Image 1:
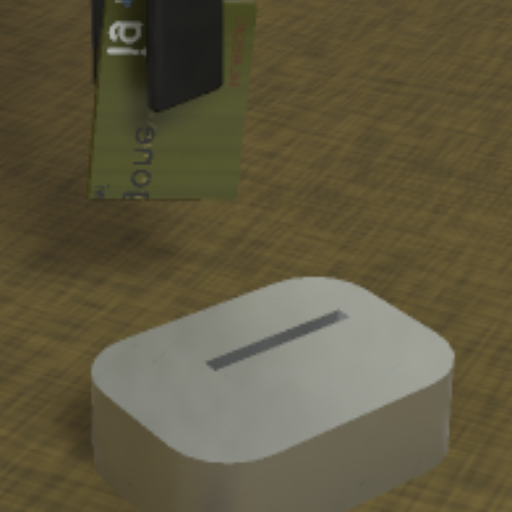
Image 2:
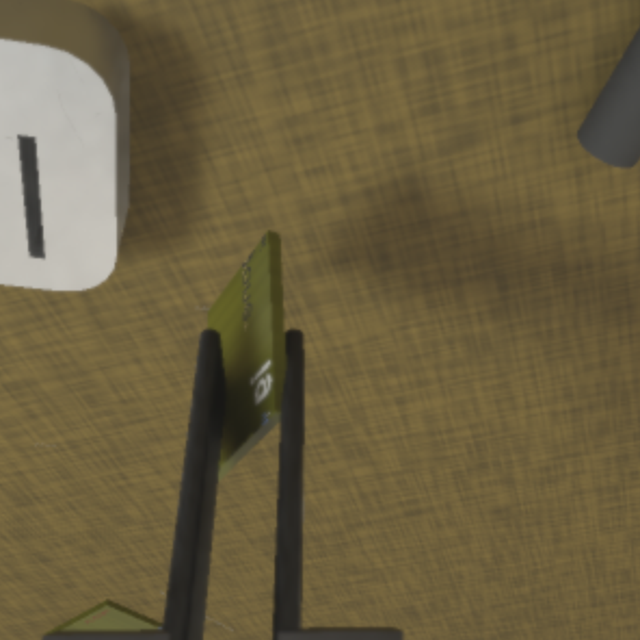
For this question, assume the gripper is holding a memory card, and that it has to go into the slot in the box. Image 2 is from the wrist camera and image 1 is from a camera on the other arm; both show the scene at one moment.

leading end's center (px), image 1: (162, 198)
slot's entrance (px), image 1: (279, 339)
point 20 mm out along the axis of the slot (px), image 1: (281, 215)
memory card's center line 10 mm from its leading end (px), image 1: (168, 136)
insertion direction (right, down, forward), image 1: [-0.04, 0.91, 0.41]
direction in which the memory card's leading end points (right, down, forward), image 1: [-0.12, 0.97, 0.23]
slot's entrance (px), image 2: (32, 200)
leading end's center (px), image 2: (241, 273)
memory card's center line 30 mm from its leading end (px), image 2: (244, 437)
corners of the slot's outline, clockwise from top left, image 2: (17, 134), (35, 137), (45, 259), (29, 257)
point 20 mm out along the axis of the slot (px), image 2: (1, 283)
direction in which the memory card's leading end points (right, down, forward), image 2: [-0.08, -0.84, 0.53]
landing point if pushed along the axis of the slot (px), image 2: (244, 244)
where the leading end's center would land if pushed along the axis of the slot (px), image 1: (162, 241)

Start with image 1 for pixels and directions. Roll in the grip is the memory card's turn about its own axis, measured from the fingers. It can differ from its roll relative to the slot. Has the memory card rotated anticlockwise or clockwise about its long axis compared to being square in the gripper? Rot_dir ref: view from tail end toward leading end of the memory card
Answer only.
clockwise

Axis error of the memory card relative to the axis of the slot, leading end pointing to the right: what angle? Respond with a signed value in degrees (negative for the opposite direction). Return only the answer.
-6

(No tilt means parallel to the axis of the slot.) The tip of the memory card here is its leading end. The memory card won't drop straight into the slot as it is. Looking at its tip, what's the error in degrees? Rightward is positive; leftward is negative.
-6°

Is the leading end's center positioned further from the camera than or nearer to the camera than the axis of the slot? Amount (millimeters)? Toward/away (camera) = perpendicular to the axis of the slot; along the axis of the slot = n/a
further, 30.2 mm

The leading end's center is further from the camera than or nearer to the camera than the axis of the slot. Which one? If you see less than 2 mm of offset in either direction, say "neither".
further

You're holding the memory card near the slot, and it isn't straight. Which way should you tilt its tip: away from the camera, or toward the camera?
away

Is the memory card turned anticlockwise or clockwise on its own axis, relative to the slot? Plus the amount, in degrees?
clockwise, 19°

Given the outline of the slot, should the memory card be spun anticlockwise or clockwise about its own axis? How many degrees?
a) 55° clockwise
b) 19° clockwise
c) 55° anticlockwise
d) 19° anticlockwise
d
